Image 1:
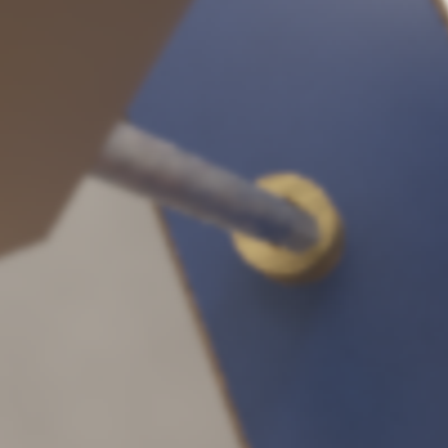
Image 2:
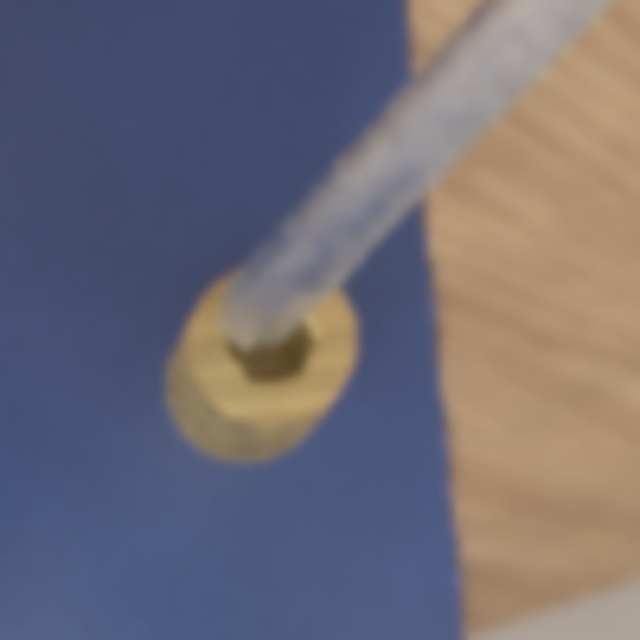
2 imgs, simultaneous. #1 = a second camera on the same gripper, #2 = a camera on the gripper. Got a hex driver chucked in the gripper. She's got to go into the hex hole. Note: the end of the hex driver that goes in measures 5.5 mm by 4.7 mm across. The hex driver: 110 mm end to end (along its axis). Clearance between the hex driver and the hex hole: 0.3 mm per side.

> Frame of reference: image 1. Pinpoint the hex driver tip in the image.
(299, 231)
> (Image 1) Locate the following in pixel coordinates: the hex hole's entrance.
(282, 223)
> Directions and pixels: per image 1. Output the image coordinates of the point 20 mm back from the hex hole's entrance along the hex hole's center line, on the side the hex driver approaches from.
(242, 180)
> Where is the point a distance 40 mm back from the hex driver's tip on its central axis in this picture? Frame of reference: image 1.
(153, 169)
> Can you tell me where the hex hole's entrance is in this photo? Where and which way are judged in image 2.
(273, 340)
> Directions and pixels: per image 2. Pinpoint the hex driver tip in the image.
(252, 314)
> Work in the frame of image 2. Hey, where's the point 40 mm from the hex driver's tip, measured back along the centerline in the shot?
(512, 35)
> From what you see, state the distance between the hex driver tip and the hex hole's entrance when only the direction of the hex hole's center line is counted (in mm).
1 mm
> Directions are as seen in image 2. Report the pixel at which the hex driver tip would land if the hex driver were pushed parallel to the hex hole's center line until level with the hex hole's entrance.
(251, 317)
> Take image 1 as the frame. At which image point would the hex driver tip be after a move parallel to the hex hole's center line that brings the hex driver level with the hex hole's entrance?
(300, 232)
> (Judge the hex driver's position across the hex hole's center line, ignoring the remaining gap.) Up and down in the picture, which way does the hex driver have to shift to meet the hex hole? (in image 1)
Up
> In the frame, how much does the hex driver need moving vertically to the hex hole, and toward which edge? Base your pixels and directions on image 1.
1 mm, toward the top edge
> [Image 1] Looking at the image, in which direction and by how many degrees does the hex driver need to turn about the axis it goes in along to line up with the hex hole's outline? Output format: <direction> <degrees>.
clockwise 13
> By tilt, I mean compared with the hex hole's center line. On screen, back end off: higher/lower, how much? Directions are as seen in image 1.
Lower, 3°
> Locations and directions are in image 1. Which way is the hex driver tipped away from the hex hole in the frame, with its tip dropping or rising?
rising
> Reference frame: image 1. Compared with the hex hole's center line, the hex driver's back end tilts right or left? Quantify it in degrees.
left, 8°
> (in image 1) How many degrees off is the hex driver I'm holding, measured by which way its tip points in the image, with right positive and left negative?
8°
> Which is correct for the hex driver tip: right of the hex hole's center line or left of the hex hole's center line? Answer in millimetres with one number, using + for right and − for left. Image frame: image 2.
-2
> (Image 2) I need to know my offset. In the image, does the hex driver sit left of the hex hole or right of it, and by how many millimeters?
Left of it, 2 mm
